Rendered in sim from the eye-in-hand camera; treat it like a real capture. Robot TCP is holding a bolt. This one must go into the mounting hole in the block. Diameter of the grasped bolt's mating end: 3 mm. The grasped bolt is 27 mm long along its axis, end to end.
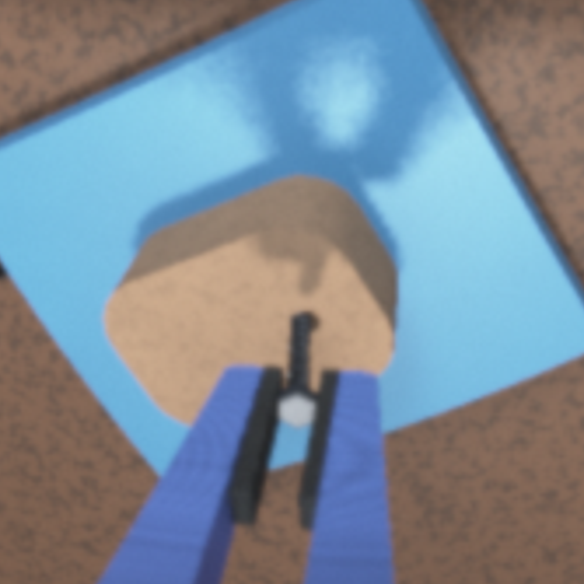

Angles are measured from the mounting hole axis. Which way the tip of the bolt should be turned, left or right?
It should be turned to the right.
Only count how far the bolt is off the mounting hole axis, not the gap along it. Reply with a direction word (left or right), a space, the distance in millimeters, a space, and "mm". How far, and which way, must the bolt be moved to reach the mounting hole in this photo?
right 1.0 mm
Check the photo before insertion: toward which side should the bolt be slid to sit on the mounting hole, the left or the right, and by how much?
The right, 1.0 mm
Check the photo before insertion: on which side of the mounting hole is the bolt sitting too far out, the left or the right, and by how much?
The left, 1.0 mm
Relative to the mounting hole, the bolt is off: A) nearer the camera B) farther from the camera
A
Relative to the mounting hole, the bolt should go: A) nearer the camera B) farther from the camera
B
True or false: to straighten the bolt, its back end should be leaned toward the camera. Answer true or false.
false
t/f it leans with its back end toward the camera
true
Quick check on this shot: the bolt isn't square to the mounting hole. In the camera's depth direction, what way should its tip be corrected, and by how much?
Toward the camera, 9°
